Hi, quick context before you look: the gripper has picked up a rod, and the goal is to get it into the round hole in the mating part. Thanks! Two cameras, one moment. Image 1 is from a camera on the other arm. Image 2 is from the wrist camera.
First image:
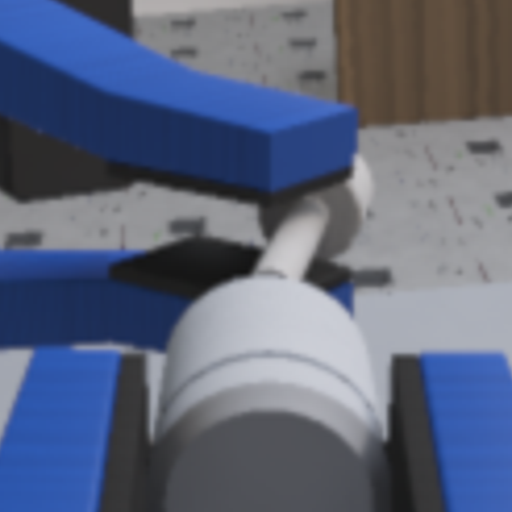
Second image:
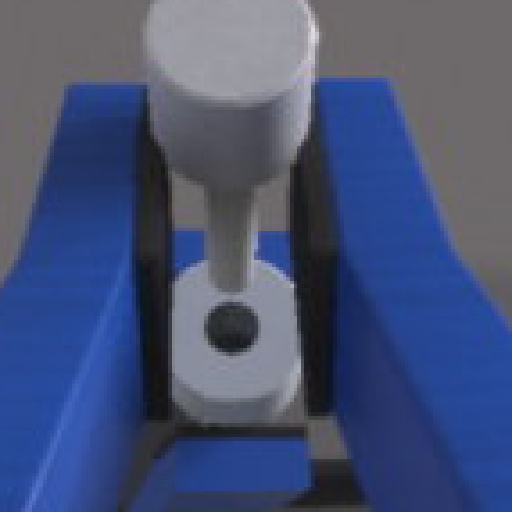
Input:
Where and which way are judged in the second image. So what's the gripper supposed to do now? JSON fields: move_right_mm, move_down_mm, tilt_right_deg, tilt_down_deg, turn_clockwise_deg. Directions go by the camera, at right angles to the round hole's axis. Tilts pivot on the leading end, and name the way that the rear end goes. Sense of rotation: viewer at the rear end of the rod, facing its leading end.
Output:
{"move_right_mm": 0.0, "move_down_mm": 0.6, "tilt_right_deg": 0, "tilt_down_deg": 9, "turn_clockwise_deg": 0}
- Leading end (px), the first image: (270, 291)
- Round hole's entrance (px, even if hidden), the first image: (266, 374)
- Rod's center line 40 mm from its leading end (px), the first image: (313, 205)
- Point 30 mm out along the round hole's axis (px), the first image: (265, 285)
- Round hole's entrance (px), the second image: (231, 327)
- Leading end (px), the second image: (231, 272)
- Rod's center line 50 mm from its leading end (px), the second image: (229, 33)
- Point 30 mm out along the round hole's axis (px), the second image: (231, 272)
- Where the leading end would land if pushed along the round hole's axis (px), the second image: (231, 323)
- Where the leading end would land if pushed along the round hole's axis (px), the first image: (272, 374)

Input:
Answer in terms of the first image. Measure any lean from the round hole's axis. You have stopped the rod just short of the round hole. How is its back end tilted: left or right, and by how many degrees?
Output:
Right, 9°
